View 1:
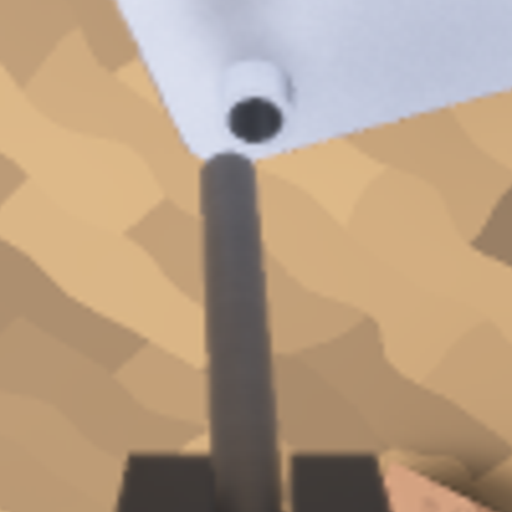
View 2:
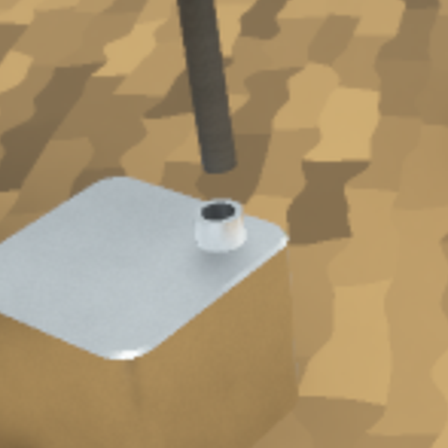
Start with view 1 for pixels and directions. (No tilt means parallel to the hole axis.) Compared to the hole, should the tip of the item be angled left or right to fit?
Right.

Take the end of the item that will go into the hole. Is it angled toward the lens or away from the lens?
Away from the lens

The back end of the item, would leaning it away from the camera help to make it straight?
Yes

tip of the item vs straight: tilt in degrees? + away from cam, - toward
+3°

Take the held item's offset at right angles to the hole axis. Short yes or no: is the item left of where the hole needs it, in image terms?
Yes
